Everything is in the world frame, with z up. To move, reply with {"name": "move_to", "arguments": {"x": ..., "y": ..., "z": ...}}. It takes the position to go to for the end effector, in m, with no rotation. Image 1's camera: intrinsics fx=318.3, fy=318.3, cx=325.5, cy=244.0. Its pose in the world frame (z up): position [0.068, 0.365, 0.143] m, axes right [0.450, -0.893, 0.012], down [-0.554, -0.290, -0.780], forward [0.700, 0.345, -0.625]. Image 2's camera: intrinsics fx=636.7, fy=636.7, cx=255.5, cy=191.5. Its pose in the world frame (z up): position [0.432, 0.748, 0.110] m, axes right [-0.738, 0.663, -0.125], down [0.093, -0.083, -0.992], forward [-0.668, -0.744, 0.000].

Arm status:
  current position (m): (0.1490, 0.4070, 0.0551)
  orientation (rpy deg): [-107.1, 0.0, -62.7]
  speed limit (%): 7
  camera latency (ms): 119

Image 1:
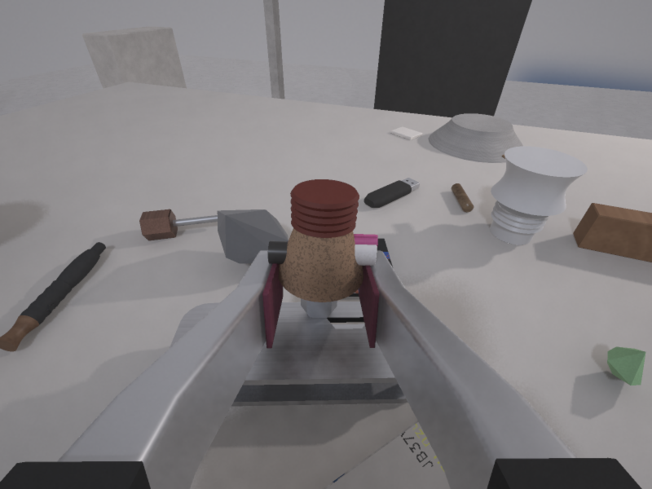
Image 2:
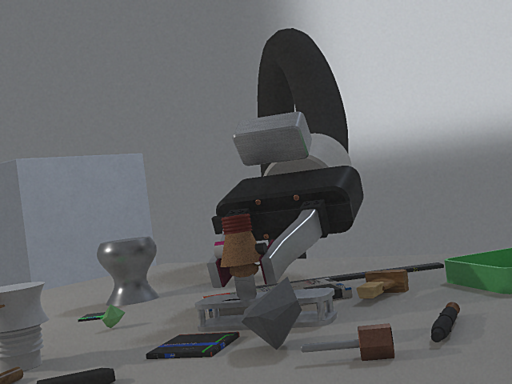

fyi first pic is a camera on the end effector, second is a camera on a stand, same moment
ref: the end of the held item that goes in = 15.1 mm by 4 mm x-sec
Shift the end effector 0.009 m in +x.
{"name": "move_to", "arguments": {"x": 0.1580, "y": 0.4070, "z": 0.0551}}
